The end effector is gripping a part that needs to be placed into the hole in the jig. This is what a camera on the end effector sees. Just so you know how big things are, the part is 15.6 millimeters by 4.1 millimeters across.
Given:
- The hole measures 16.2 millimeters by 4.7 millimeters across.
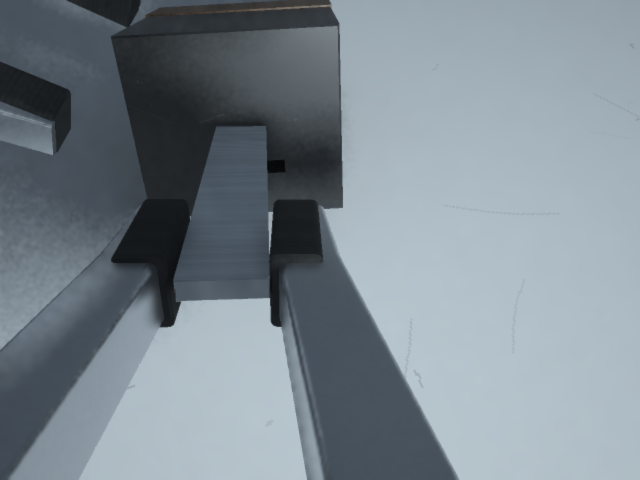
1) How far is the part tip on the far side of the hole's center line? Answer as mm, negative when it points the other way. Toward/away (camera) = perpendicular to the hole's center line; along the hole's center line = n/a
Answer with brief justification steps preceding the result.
Tip at (241, 132), hole at (261, 167)
Gap along the axis ≈ 7.6 mm
Pushed straight in, it lands at (243, 125)
Its miss has a component of 37.5 px closer to the camera
Scale that way ≈ 2.8 px/mm
Offset = 37.5 / 2.8 = 13.4 mm
Answer: -13.4
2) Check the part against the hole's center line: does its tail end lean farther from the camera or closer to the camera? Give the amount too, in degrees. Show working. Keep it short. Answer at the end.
If it were straight, the part would be seen about 19° from end-on
It's seen about 17° from end-on
Its tail end leans 19 - 17 = 2° closer to the camera, so its tip points farther from the camera
Answer: closer, 2 degrees
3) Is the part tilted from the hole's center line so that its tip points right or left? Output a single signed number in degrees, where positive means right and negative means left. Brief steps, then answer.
Tip at (241, 132)
50 mm back along its center line: (234, 194)
If it were straight, that would be at (223, 202)
The difference has a component of 9.6 px right
At about 4.35 px/mm, that's 9.6 / 4.35 = 2.2 mm
Its tail end leans asin(2.2 / 50) = 3° that way, so its tip points left
Answer: -3
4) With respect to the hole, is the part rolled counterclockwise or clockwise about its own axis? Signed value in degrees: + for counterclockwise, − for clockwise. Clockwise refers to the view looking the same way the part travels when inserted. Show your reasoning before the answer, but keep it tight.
Across its tip, its midline runs from (216, 132) to (266, 132)
Matched to the hole, that would run from (217, 134) to (266, 130)
So it's rolled about 4° clockwise
Answer: -4
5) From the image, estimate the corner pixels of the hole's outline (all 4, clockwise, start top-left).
(237, 162), (284, 159), (285, 172), (239, 174)
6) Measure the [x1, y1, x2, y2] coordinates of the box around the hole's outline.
[237, 159, 285, 174]
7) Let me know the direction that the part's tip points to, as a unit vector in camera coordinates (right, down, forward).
[-0.08, -0.46, 0.89]
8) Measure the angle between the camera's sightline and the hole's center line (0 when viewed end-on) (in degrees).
23 degrees
